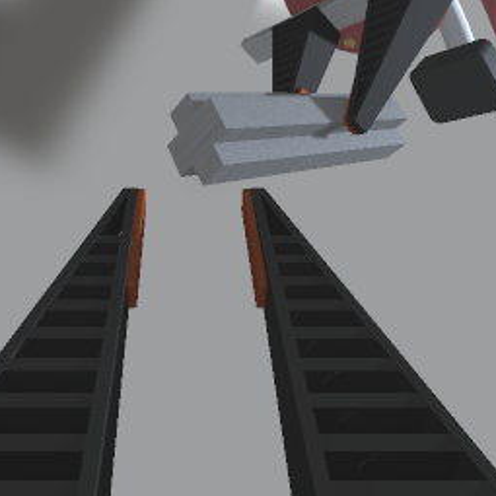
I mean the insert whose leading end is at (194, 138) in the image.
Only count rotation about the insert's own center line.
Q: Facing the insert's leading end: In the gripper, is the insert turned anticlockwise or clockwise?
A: Anticlockwise
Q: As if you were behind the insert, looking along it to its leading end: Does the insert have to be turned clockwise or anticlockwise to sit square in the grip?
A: Anticlockwise
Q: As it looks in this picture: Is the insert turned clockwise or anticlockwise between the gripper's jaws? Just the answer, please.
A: Anticlockwise
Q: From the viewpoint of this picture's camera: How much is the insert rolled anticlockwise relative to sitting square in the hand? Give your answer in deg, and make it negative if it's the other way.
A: 23
